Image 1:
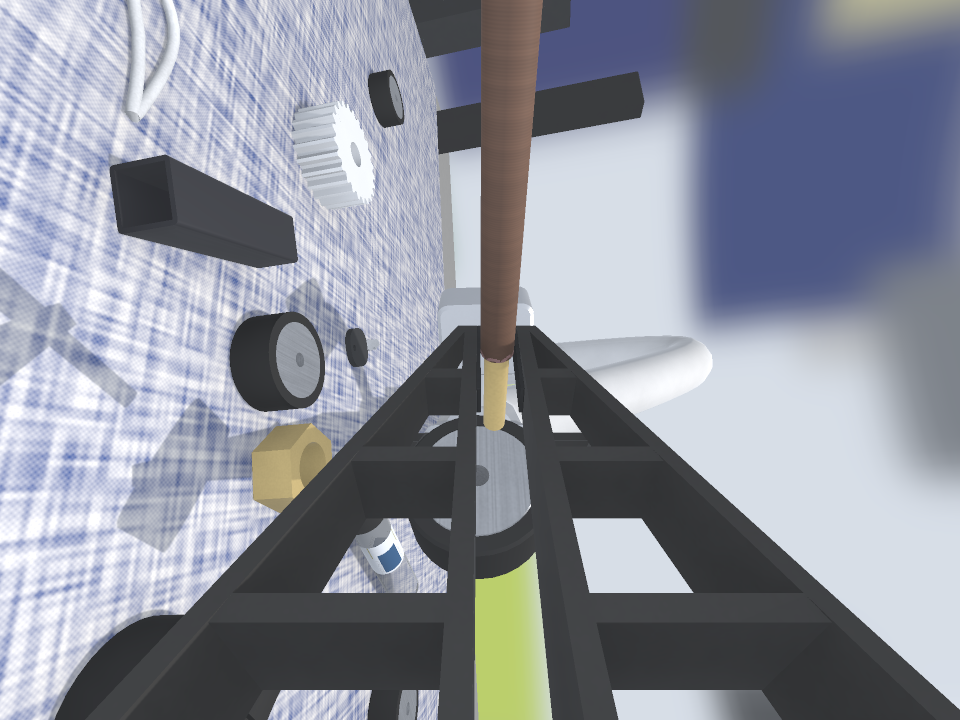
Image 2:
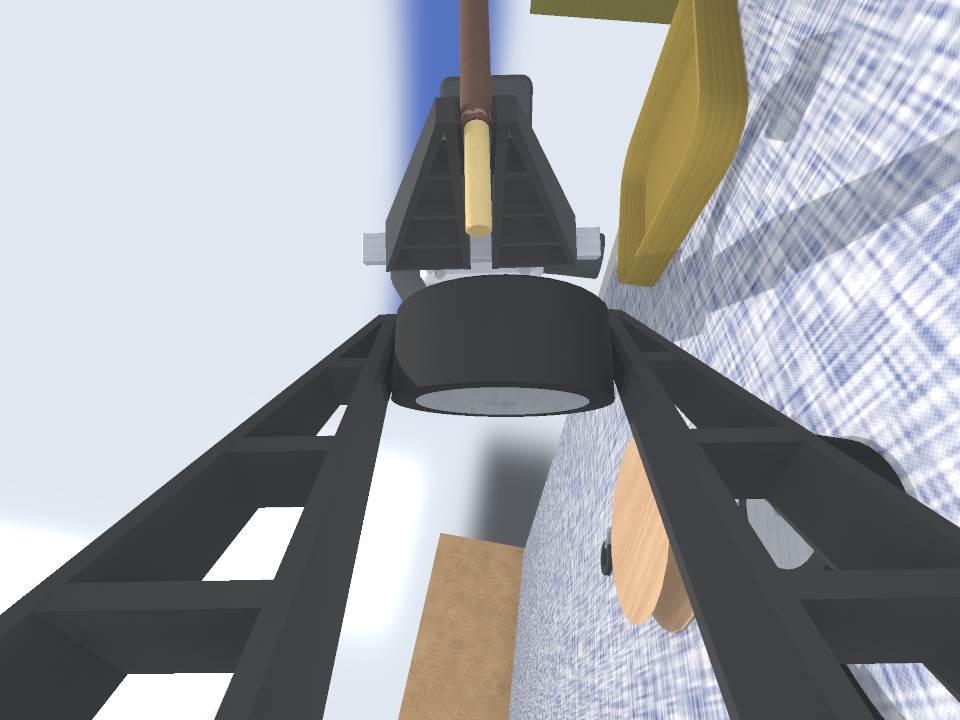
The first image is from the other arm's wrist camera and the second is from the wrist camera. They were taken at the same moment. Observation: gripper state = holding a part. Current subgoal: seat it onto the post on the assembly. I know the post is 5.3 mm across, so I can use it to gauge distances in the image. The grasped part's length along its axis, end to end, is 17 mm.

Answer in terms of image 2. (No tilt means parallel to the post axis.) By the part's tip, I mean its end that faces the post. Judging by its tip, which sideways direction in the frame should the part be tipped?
Left
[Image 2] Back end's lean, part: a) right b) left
b
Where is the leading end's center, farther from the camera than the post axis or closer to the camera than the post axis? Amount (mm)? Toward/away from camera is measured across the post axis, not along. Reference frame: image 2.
Farther, 5.6 mm
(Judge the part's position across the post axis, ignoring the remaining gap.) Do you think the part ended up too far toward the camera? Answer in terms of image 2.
No
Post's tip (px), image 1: (494, 422)
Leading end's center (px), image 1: (477, 475)
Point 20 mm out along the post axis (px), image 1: (492, 464)
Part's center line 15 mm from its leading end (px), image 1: (479, 501)
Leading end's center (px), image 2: (501, 318)
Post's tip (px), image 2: (478, 231)
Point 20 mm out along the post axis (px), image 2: (480, 327)
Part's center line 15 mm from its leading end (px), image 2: (501, 392)
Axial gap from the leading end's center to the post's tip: 16.3 mm
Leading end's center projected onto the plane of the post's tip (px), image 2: (498, 245)
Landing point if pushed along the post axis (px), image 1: (477, 442)
